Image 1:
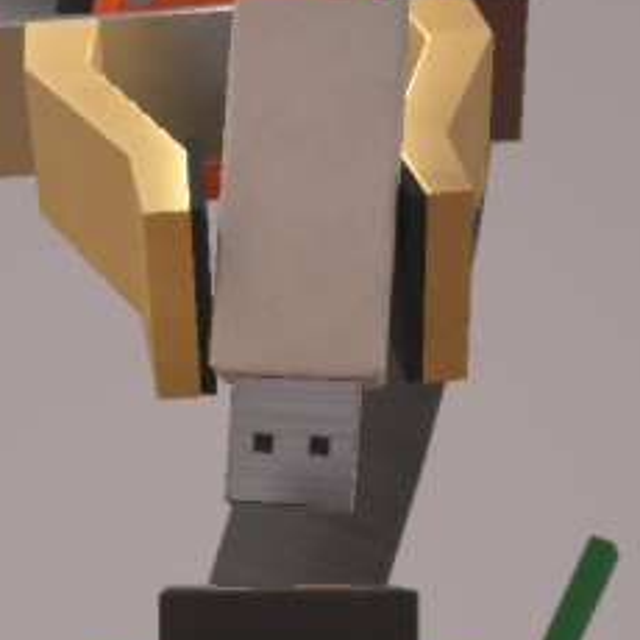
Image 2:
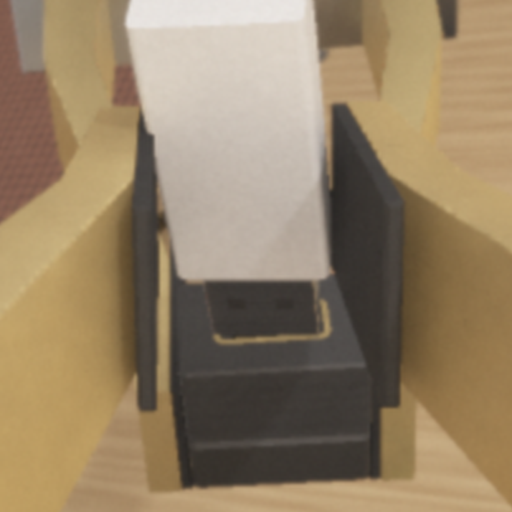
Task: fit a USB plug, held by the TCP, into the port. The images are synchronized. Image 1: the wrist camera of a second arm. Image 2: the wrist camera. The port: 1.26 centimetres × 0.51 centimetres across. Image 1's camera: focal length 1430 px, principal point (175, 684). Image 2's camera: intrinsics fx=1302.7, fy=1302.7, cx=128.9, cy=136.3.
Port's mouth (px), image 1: (285, 587)
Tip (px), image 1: (289, 507)
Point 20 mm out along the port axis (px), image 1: (287, 364)
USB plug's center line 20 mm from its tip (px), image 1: (304, 294)
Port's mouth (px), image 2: (270, 321)
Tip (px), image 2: (267, 321)
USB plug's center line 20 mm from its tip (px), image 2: (248, 196)
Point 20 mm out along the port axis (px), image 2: (264, 200)
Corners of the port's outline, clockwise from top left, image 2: (218, 308), (321, 302), (325, 333), (219, 340)
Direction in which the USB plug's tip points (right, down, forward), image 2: [0.17, 0.73, 0.66]
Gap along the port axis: 7 mm
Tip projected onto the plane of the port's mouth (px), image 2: (269, 364)
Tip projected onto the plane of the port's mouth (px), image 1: (288, 585)
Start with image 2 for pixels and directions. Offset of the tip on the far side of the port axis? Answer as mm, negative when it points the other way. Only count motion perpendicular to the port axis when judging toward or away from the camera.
-7
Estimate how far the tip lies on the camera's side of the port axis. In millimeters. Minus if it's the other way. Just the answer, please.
7
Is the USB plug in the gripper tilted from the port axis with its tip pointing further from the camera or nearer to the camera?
Further
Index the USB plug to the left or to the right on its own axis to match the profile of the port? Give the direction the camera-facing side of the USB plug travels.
Right
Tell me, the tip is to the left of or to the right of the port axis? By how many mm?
0 mm
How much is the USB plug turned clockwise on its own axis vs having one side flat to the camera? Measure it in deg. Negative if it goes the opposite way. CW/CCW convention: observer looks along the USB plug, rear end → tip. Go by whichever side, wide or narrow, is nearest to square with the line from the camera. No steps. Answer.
11
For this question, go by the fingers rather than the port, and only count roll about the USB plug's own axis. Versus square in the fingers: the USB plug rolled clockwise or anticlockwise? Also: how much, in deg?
Clockwise, 8 degrees
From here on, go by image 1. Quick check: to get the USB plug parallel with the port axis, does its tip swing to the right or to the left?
Right
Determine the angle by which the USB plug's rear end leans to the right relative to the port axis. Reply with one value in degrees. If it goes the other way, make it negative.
4
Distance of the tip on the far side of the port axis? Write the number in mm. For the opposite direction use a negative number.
7
